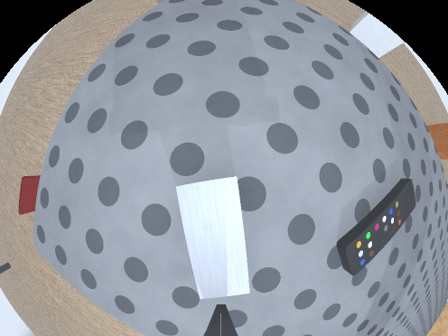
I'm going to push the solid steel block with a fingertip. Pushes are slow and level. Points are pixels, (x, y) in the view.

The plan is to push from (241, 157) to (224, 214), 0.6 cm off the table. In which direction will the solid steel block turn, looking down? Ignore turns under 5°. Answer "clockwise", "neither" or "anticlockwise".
neither
